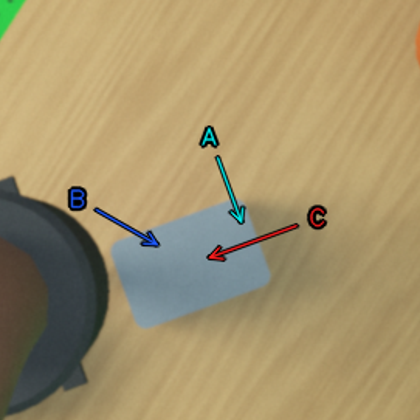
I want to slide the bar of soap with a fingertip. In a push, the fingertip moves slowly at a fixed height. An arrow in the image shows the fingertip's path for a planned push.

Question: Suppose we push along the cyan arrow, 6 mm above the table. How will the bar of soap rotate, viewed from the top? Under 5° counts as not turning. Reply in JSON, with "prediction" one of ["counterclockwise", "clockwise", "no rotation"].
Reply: {"prediction": "clockwise"}
